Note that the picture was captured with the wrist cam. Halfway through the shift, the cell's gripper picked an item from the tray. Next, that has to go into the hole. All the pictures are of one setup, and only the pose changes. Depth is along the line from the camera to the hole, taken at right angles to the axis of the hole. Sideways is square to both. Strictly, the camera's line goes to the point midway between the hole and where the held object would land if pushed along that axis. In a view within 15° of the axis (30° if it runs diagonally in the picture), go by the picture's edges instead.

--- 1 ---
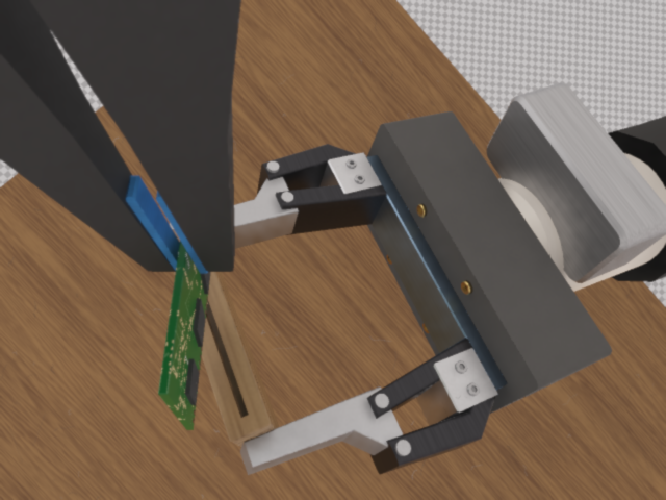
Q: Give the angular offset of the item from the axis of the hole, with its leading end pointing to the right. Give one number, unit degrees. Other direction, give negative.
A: -8

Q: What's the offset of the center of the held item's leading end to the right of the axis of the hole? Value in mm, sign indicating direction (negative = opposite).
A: 1.5

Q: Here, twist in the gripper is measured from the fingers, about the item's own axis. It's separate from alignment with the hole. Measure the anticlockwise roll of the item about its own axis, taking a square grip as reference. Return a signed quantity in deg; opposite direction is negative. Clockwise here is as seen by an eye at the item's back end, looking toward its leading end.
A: 0
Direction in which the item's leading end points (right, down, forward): [-0.14, 0.44, 0.89]
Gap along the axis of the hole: 16.4 mm

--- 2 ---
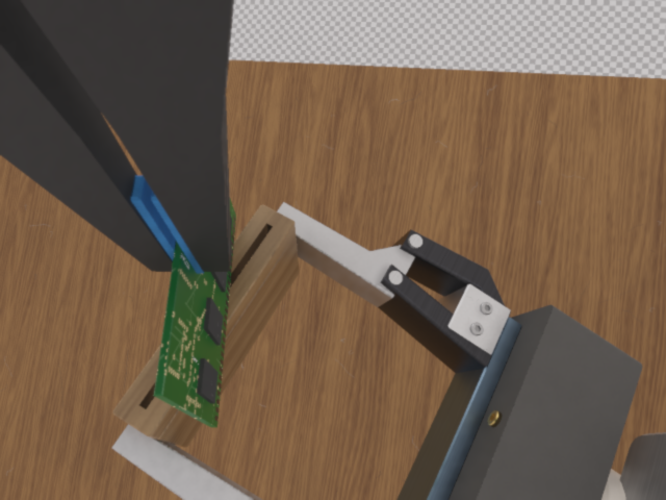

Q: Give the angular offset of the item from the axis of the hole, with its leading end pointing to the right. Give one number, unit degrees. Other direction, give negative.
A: 1

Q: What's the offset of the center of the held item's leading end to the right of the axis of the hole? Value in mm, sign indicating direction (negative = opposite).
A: 2.8

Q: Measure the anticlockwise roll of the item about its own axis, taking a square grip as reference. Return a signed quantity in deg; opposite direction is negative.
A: 0
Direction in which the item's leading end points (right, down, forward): [0.00, 0.42, 0.91]
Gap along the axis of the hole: 1.3 mm

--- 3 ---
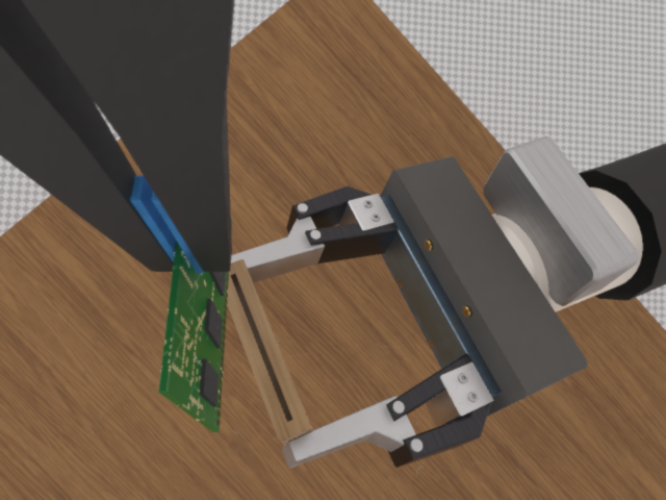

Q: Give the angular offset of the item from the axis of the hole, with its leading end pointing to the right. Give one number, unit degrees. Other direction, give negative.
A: -1

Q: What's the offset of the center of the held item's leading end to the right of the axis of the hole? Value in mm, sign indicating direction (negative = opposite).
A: -6.0

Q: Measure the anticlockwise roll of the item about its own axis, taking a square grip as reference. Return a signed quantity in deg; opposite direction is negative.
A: 2
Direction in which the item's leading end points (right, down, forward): [-0.01, 0.46, 0.89]
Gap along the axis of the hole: 54.3 mm

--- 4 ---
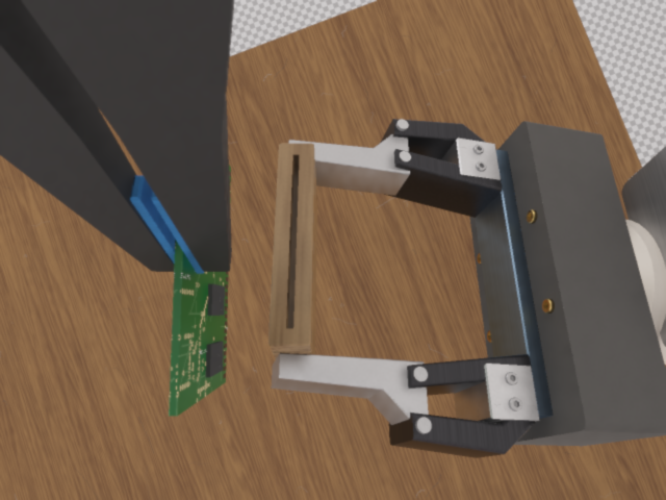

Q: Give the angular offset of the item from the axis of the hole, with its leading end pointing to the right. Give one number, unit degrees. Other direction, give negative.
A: 5

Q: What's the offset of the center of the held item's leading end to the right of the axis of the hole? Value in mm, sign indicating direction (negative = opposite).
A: -22.2

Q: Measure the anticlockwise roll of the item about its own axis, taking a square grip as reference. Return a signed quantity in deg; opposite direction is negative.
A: 0
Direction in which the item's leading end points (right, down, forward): [-0.01, 0.12, 0.99]
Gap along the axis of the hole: 11.6 mm

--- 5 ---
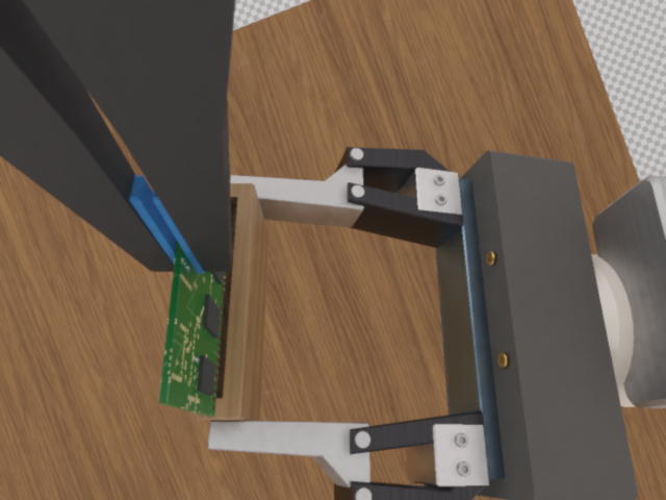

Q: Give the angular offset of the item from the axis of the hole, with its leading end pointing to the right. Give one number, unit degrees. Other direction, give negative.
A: -2

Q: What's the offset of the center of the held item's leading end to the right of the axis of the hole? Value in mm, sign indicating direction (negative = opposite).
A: -0.2

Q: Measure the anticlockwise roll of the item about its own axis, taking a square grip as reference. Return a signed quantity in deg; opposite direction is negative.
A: 0
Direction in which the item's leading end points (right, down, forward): [-0.03, 0.35, 0.94]
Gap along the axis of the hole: 6.0 mm

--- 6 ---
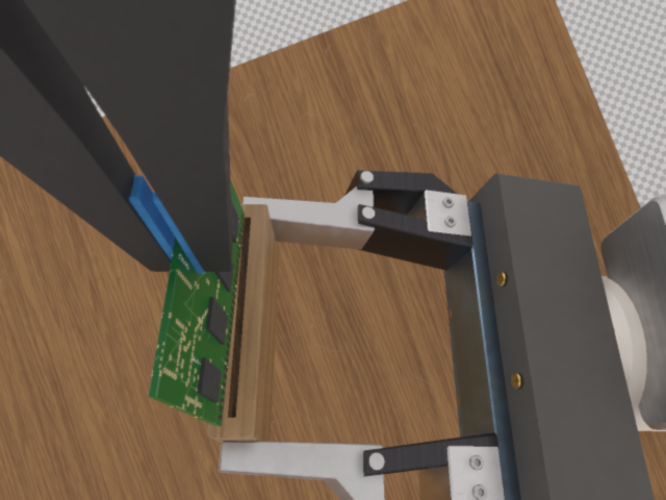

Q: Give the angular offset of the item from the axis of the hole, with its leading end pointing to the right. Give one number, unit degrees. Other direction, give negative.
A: 2

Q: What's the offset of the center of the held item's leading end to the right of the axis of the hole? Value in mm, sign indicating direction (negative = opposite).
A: -2.5

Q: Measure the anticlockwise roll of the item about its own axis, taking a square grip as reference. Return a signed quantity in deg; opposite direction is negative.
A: -2
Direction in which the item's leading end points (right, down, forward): [0.04, 0.42, 0.91]
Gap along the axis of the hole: 8.0 mm

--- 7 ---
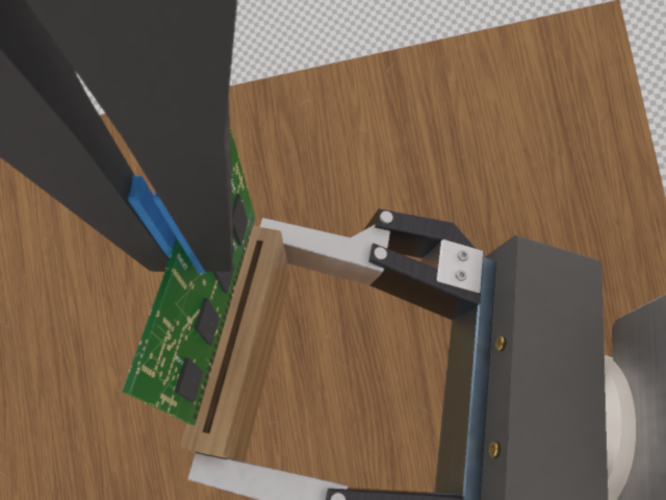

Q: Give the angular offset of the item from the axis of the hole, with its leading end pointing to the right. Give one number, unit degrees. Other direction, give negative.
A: 0

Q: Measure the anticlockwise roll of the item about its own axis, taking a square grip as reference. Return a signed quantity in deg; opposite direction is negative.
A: -11
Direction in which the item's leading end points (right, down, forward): [0.00, 0.42, 0.91]
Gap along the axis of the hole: 16.1 mm

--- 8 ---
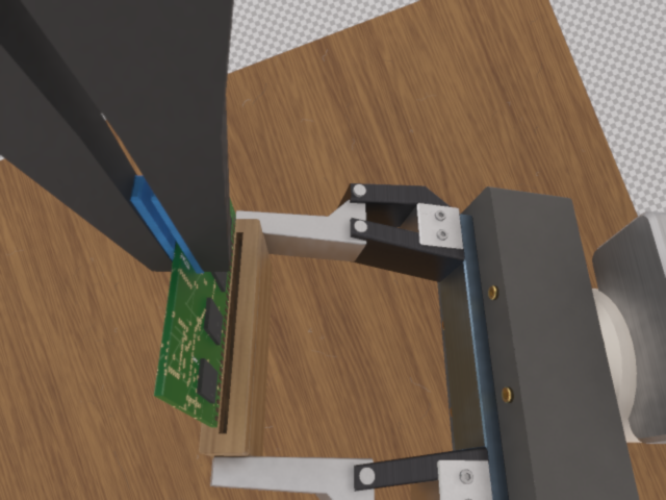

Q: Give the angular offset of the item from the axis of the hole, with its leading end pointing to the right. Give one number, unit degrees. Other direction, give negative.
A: 0

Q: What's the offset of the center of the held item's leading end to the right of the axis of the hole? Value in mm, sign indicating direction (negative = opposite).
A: 0.0

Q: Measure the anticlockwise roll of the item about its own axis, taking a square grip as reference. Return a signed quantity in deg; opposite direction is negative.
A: 0
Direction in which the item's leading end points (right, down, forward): [0.00, 0.42, 0.91]
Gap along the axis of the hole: 11.1 mm
